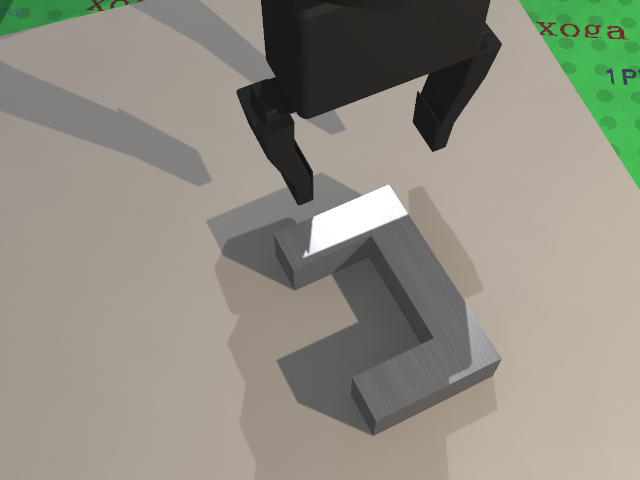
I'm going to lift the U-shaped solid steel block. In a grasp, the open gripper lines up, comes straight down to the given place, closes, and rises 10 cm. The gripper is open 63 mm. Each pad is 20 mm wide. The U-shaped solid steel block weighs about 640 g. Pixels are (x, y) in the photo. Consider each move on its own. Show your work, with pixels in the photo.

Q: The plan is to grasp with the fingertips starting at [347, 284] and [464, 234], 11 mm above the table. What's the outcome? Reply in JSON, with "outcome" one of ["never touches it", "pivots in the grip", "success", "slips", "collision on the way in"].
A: Way in: clear.
The fingers overlap it by 10 mm from their tips.
Width at the pads: 21 mm
Once gripped, the pads press on it head-on.
Weight: about 640 g
Center of mass: [393, 298], 20 mm horizontally from the middle of where it's gripped
The pads can hold that.
Answer: {"outcome": "success"}

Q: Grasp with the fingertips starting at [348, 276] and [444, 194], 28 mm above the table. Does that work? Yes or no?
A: Way in: clear.
Between the pads: nothing. They close 7 mm short of it.
Answer: No
